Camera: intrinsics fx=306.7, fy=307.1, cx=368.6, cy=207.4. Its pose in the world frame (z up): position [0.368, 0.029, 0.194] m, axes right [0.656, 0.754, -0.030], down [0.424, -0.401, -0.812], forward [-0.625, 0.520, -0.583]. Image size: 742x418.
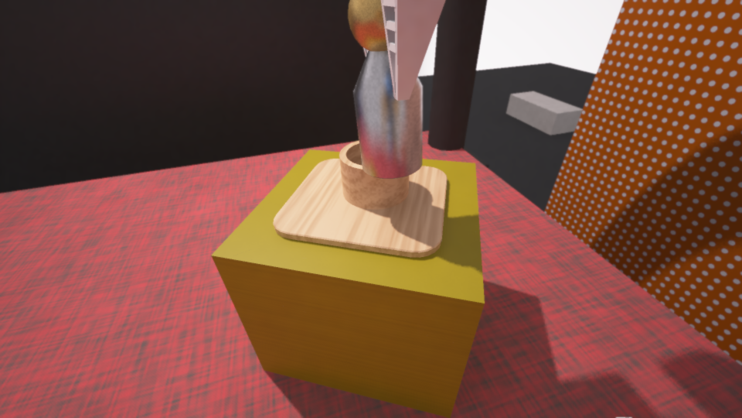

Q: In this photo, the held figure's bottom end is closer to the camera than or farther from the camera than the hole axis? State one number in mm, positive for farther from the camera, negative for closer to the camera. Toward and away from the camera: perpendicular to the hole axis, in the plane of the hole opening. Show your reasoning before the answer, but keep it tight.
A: Leading end at [392, 164], hole at [374, 152]
Gap along the axis ≈ 2.4 mm
Pushed straight in, it lands at [392, 169]
Its miss has a component of 17.0 px closer to the camera
Scale that way ≈ 0.96 px/mm
Offset = 17.0 / 0.96 = 17.7 mm
=> -17.7
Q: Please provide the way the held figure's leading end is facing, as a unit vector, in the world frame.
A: [0.07, 0.03, -1.00]
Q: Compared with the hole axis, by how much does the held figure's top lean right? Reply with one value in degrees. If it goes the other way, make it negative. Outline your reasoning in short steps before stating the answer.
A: Leading end at [392, 164]
50 mm back along its center line: [384, 39]
If it were straight, that would be at [393, 39]
The difference has a component of 9.4 px left
At about 2.8 px/mm, that's 9.4 / 2.8 = 3.4 mm
Its top leans asin(3.4 / 50) = 4° that way, so its leading end points right
=> -4
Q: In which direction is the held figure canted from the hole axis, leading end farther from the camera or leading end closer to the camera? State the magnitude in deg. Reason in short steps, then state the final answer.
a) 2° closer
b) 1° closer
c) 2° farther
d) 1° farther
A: If it were straight, the held figure would be seen about 62° from end-on
It's seen about 64° from end-on
Its top leans 64 - 62 = 2° farther from the camera, so its leading end points closer to the camera
=> a
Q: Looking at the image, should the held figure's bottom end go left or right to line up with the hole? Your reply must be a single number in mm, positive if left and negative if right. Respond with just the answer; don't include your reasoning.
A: +8.2
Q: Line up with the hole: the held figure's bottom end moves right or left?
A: Left
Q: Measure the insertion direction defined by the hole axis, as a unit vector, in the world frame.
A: [0.00, 0.00, -1.00]
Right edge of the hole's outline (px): [403, 152]
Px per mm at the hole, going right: 2.0
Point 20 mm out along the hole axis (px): [373, 113]
